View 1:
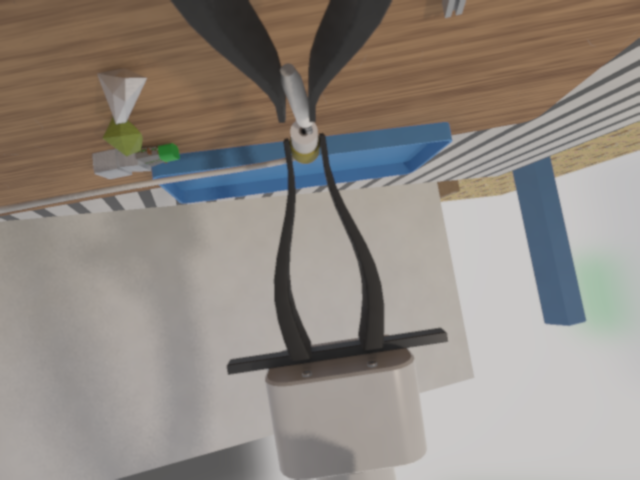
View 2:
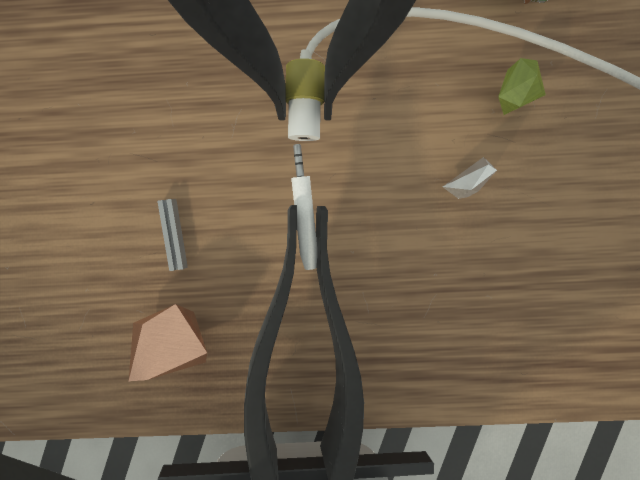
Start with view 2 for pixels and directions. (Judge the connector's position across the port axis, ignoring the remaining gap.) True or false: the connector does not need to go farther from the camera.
False
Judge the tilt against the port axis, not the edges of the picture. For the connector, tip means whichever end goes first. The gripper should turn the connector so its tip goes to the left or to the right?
So the tip goes to the right.
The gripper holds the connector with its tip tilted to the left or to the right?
The tip is tilted to the left.
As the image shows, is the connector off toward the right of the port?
No
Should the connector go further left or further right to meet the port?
right
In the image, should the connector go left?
No
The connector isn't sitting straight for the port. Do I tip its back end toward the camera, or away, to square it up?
Toward
